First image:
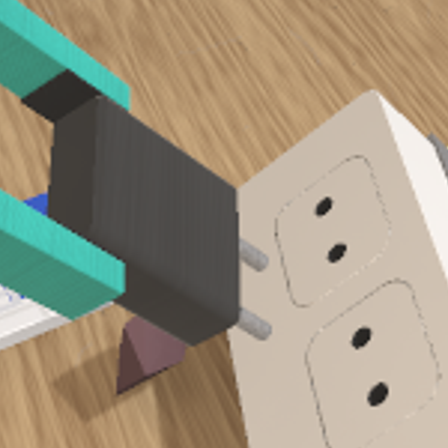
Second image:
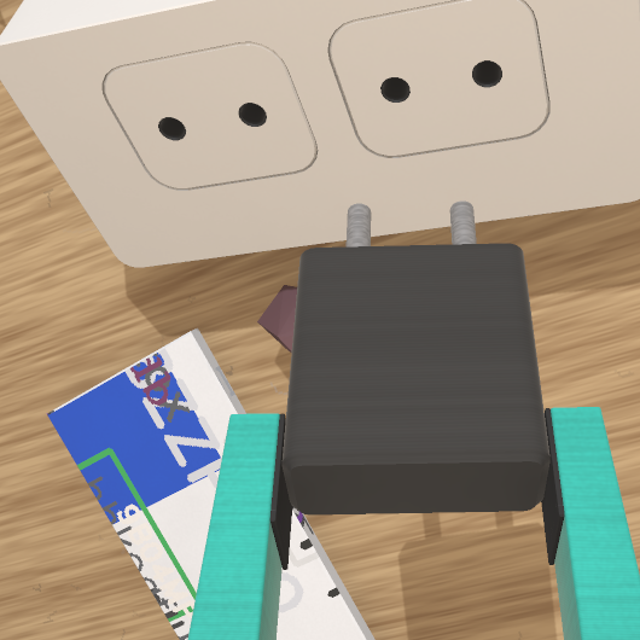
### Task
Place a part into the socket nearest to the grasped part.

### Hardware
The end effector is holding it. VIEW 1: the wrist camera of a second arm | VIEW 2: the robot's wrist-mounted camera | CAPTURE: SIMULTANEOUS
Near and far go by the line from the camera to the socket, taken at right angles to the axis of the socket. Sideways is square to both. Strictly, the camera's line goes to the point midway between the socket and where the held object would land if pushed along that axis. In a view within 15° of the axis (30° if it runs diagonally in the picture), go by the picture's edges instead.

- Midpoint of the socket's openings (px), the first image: x=369, y=365
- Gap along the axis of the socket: 31.9 mm
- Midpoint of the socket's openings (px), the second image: x=440, y=82
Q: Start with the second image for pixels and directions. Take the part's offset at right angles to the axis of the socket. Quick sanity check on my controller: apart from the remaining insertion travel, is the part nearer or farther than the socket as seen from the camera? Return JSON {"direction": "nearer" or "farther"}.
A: {"direction": "farther"}
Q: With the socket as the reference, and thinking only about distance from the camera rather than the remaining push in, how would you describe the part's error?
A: Further from the camera than the target
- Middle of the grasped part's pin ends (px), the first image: x=264, y=297
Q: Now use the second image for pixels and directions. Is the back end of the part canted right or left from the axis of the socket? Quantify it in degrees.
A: 6° right
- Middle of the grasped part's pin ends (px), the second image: x=410, y=209
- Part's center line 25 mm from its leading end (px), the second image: x=412, y=308
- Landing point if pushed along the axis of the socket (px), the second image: x=423, y=108
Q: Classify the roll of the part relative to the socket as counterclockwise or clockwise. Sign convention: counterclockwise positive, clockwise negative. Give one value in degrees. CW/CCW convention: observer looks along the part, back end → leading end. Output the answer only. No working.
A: -13
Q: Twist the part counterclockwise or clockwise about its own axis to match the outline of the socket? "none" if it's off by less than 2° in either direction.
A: Counterclockwise
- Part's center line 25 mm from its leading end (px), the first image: x=190, y=250
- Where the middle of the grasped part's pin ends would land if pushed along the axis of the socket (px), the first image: x=348, y=362
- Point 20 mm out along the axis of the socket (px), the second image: x=434, y=143
